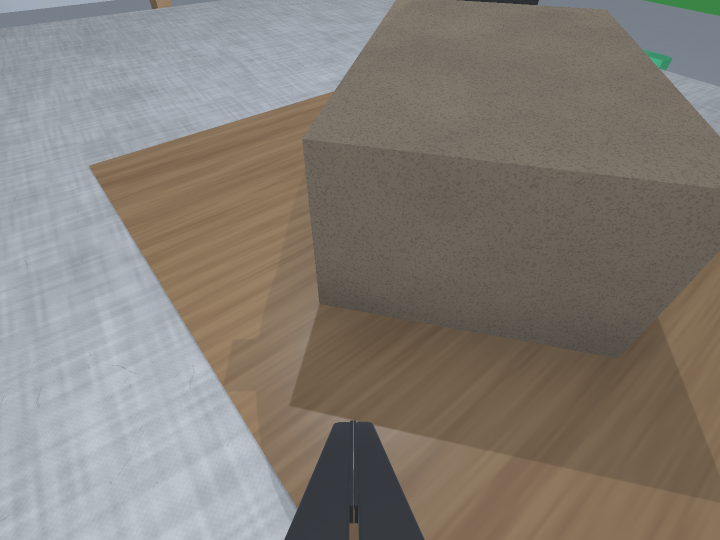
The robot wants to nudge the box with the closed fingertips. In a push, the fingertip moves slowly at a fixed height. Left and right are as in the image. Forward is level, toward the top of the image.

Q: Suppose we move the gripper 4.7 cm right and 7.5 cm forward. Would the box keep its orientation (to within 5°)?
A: Yes

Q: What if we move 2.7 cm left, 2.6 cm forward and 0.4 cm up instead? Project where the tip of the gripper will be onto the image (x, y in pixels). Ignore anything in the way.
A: [285, 357]

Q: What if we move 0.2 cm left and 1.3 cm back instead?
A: [347, 466]

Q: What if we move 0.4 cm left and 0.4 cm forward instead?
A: [341, 416]
